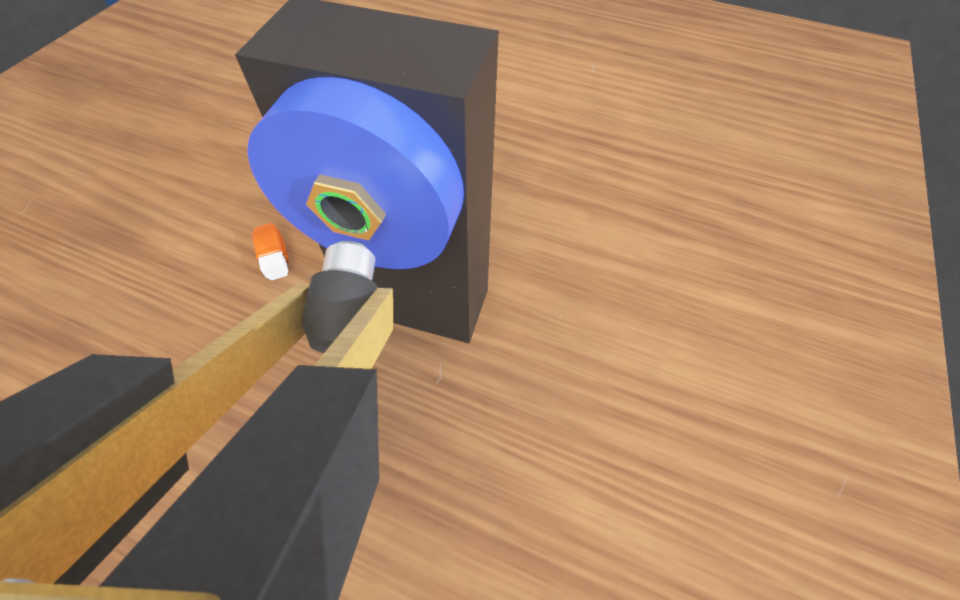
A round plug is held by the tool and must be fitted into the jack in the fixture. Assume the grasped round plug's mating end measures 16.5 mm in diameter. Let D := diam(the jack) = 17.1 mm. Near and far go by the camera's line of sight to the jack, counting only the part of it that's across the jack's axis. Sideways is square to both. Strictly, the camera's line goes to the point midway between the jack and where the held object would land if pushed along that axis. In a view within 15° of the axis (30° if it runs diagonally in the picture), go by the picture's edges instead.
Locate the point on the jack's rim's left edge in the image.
(320,200)

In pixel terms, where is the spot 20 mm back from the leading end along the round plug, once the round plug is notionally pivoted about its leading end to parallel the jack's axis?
(326,296)

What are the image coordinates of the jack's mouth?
(342,213)

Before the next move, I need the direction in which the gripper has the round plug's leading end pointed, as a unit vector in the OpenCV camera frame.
[0.05, -0.90, 0.43]

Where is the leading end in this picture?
(352,249)

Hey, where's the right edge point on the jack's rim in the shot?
(364,226)

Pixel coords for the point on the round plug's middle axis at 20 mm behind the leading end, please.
(342,302)

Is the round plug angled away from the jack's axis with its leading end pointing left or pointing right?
Left

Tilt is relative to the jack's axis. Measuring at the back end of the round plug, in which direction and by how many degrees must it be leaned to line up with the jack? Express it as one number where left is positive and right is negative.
+15°

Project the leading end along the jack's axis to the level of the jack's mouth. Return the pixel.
(367,223)

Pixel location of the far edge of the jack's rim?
(337,224)
